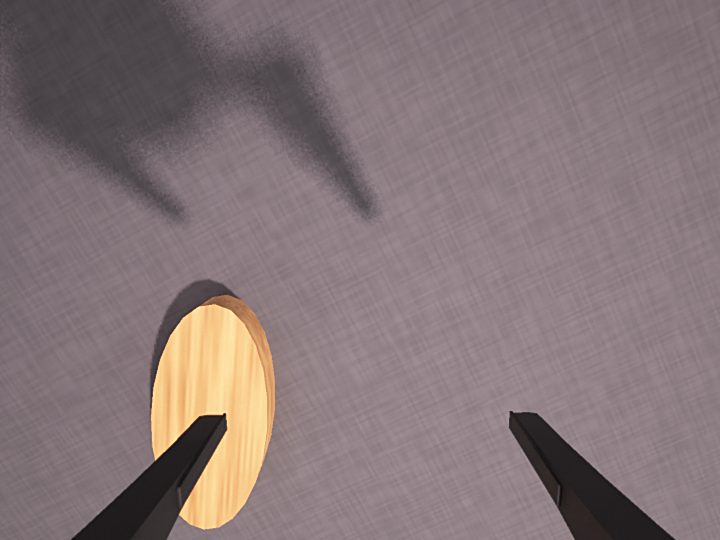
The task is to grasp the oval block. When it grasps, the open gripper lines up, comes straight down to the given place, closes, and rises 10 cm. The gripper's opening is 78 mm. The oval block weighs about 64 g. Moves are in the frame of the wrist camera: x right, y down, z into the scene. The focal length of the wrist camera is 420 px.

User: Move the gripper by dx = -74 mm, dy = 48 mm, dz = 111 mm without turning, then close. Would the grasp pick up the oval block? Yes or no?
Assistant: Yes

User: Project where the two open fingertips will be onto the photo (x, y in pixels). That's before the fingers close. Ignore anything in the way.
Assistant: [155, 436] and [298, 435]

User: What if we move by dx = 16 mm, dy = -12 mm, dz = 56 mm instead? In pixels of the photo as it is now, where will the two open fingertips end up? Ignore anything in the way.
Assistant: [308, 342] and [499, 341]

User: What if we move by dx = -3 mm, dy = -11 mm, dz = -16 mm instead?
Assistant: [194, 398] and [520, 395]

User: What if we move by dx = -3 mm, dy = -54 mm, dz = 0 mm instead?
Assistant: [214, 226] and [496, 222]
